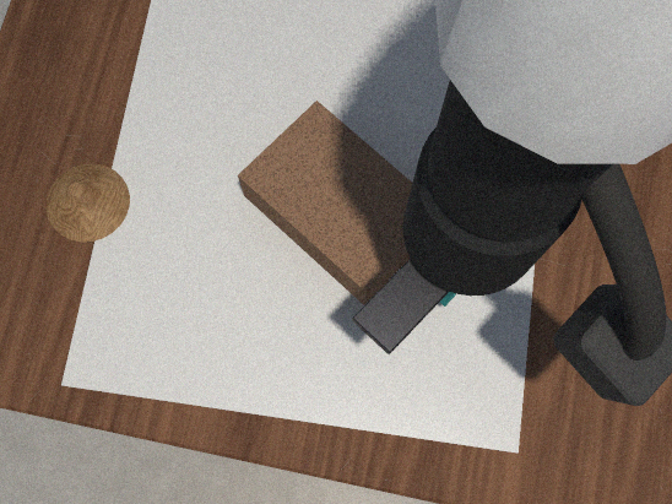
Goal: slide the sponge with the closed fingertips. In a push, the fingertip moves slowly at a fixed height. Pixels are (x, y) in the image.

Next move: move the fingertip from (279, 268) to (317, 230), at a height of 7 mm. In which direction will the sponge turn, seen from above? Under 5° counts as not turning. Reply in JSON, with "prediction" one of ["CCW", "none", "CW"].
{"prediction": "none"}
